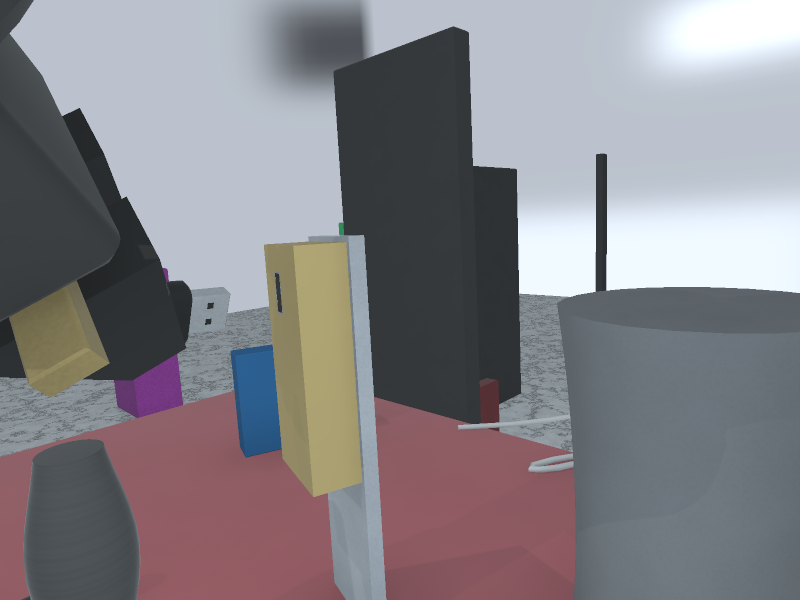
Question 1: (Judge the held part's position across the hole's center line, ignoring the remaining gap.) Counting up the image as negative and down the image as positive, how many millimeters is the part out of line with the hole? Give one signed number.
+2.6 mm
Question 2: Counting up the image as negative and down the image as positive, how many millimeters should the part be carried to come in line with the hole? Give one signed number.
-2.6 mm
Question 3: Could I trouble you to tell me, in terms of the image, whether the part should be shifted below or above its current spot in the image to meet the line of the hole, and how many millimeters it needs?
Above, 2.6 mm
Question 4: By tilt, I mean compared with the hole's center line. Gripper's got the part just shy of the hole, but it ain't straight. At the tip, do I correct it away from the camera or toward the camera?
Toward
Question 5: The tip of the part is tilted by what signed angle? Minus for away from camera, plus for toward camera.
-15.1°
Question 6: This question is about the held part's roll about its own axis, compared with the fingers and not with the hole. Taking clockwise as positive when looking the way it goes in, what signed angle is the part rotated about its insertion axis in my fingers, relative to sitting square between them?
-13.9°
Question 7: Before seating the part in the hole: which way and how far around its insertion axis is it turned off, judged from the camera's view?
clockwise 24.7°
